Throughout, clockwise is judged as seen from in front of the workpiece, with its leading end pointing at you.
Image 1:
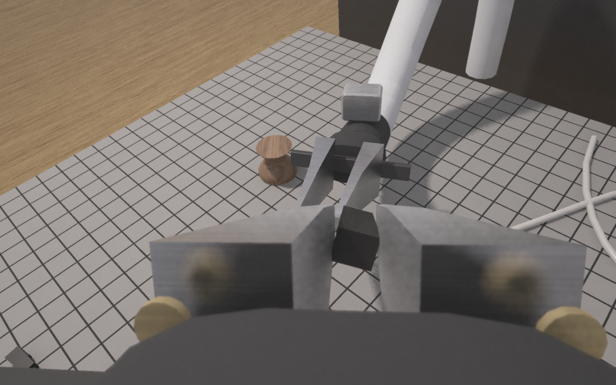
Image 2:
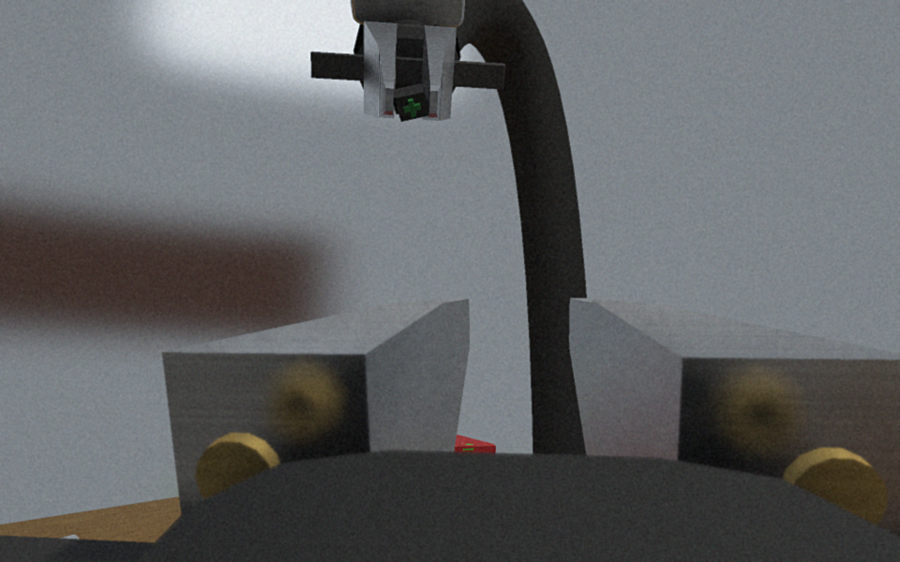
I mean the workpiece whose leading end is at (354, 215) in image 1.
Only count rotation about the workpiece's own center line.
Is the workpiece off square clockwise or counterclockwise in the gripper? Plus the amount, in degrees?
Counterclockwise, 15 deg

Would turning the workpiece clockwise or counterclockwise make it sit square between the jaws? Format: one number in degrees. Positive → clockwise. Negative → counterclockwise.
15
